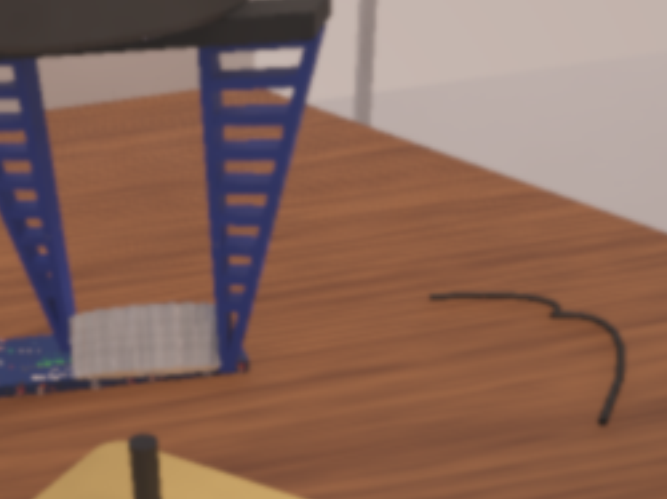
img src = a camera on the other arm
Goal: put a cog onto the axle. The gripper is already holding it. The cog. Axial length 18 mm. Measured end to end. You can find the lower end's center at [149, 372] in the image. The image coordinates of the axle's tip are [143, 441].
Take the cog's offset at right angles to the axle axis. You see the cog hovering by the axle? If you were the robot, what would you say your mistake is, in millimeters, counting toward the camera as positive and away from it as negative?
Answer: +2.9 mm

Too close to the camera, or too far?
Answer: Too close.
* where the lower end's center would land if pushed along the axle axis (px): [154, 445]
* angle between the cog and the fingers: 36.2 degrees
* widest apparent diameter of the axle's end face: 30 px
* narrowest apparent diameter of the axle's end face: 17 px
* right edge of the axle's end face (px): [158, 440]

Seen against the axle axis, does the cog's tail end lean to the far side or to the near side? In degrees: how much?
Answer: far side, 30.9 degrees
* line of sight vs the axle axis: 56.7 degrees
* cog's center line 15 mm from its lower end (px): [145, 324]
